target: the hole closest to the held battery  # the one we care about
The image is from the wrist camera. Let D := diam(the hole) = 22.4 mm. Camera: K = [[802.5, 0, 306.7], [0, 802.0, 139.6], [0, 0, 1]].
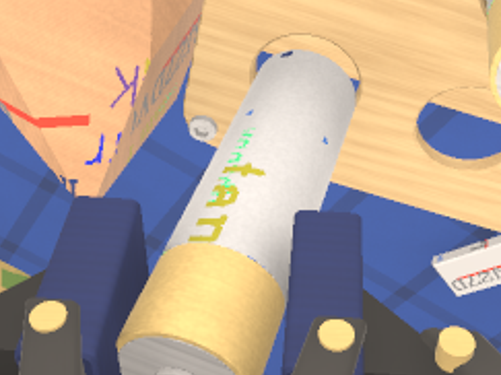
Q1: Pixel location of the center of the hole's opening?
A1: (305, 82)
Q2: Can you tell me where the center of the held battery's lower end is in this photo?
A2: (305, 92)
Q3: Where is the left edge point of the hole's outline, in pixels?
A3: (252, 69)
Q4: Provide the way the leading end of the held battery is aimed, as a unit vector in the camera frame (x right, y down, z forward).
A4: [0.25, -0.62, 0.75]
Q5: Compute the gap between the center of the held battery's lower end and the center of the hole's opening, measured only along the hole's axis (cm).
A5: 0.30
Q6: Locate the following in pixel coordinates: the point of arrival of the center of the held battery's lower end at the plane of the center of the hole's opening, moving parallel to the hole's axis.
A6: (308, 83)
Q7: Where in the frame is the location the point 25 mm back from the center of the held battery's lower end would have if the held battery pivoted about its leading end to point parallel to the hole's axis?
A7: (285, 173)
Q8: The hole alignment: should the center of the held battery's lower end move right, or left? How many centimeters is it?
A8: 0.07 cm left
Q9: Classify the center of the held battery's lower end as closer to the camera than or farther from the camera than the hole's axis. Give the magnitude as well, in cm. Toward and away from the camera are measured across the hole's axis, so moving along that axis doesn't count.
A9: 0.01 cm farther
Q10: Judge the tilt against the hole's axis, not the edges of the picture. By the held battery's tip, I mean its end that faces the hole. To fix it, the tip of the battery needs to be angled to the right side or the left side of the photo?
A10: It needs to be angled to the left side.
